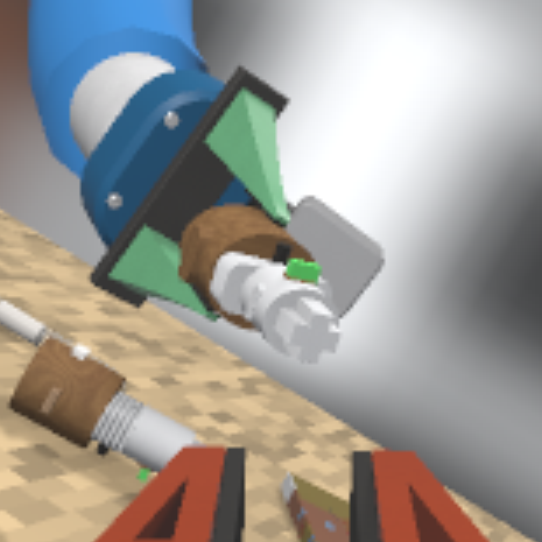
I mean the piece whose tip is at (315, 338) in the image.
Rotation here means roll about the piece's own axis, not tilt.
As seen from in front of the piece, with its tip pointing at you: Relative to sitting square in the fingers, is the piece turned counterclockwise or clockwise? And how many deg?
counterclockwise, 17 degrees
